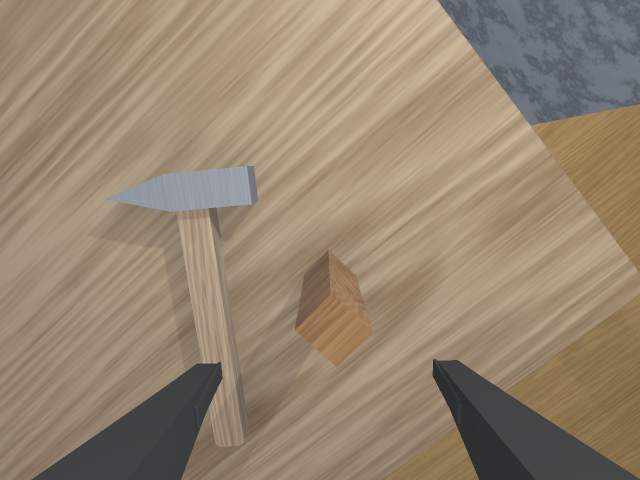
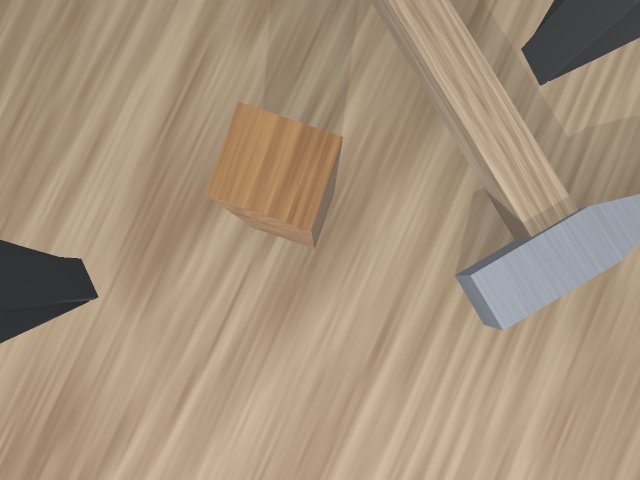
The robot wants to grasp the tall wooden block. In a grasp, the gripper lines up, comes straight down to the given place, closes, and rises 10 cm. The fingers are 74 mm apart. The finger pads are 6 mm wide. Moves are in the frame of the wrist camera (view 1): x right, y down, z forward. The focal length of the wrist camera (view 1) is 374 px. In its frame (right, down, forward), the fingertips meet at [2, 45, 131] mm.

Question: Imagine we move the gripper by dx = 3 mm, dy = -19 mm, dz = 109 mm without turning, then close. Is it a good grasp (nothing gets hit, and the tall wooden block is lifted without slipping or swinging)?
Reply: No
